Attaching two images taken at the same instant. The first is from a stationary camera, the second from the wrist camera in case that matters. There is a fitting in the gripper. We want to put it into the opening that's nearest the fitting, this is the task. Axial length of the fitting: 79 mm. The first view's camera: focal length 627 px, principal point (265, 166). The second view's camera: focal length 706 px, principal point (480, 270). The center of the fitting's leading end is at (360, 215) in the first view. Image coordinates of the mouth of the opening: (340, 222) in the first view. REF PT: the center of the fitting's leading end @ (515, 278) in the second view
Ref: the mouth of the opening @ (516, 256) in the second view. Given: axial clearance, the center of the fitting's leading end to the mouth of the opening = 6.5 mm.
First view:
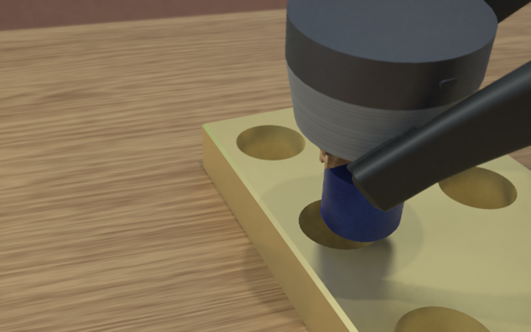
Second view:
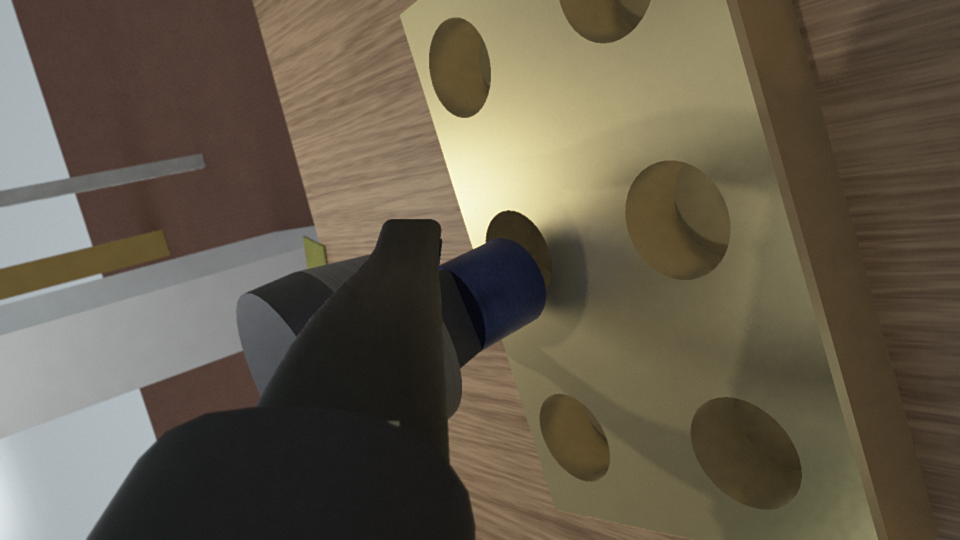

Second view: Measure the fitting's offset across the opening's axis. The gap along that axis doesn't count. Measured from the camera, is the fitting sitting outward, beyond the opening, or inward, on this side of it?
Inward
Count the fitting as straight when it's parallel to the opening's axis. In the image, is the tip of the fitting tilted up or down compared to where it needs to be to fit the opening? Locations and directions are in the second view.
up
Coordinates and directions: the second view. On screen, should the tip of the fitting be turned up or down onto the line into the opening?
down
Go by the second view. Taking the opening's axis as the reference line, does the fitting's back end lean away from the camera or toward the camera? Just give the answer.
Away
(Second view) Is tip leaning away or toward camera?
toward
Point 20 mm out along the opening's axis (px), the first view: (345, 177)
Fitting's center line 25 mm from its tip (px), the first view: (368, 160)
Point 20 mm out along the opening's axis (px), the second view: (469, 274)
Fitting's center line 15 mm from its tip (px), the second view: (479, 297)
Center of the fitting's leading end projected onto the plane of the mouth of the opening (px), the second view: (530, 272)
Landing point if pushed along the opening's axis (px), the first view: (358, 229)
